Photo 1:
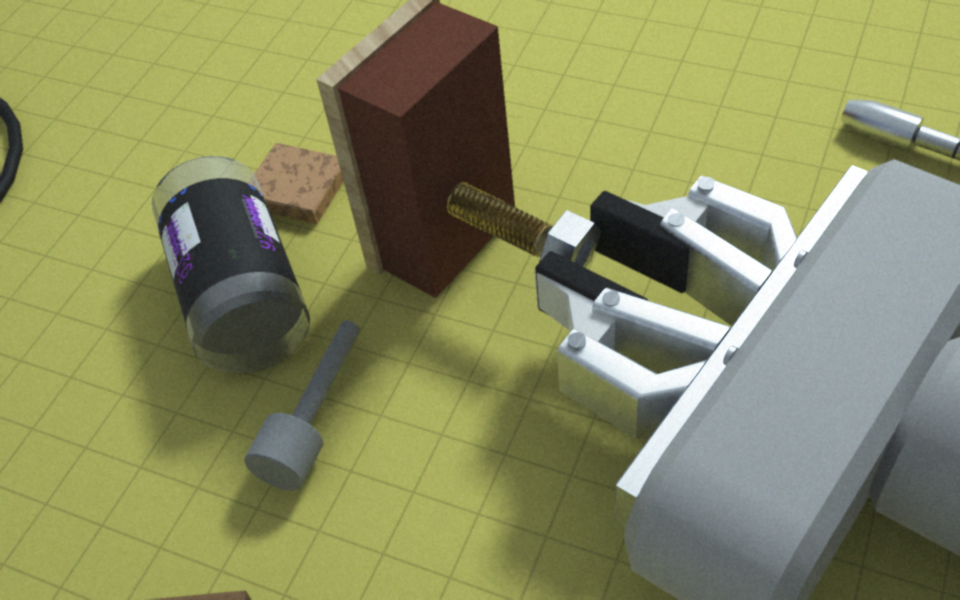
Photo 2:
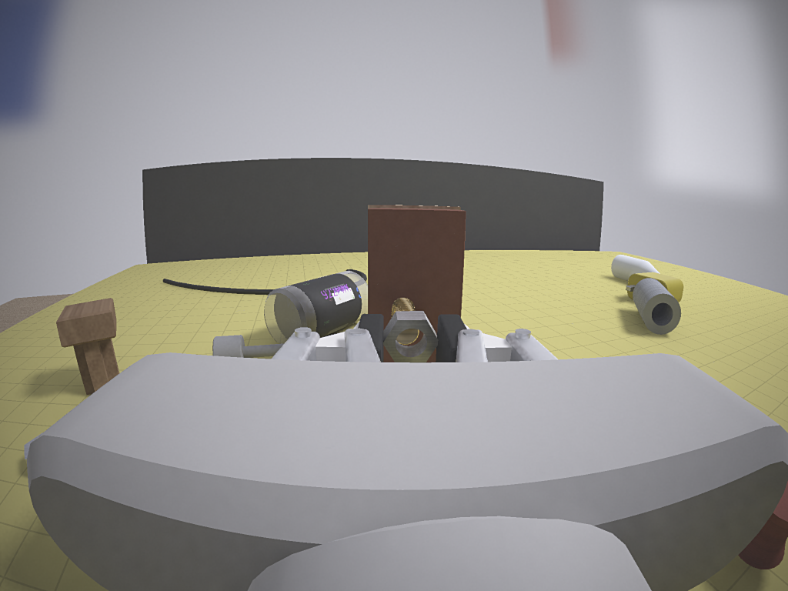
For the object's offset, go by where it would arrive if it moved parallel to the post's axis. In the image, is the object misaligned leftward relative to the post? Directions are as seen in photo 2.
No
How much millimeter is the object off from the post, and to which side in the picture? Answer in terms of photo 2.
1 mm to the right
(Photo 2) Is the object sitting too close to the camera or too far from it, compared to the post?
Too close
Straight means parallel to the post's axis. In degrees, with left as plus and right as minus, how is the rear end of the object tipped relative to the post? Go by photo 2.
-3°
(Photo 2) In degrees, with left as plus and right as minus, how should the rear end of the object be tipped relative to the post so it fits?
+3°
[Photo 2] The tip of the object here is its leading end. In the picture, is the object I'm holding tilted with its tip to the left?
Yes
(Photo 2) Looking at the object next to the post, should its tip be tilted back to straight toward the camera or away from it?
Its tip should be tilted back away from the camera.
